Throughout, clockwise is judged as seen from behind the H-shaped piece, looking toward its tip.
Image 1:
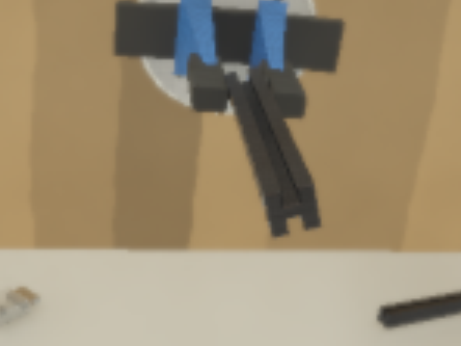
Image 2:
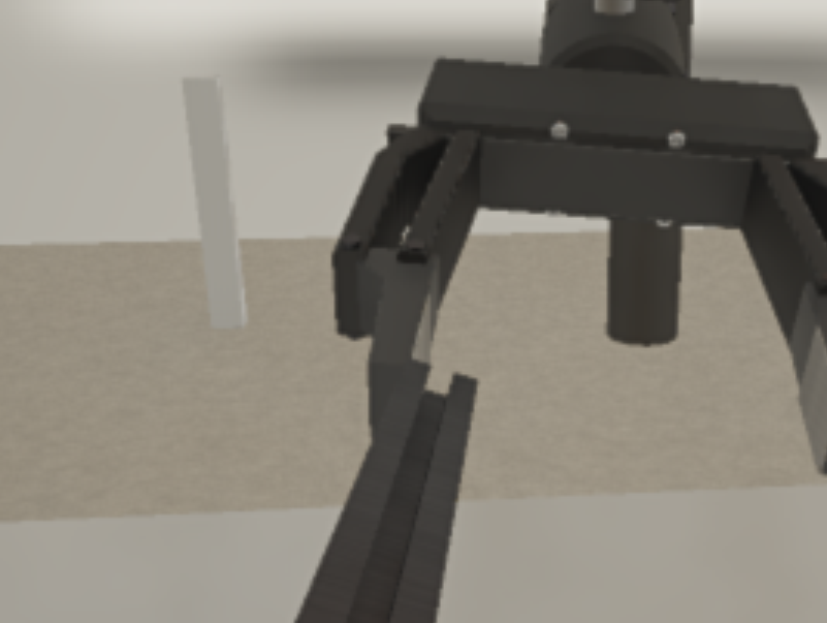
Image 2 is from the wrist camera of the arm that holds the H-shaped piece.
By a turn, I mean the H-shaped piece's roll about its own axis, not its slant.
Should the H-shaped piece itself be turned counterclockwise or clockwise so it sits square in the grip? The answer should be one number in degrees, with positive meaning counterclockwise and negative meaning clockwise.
18.6
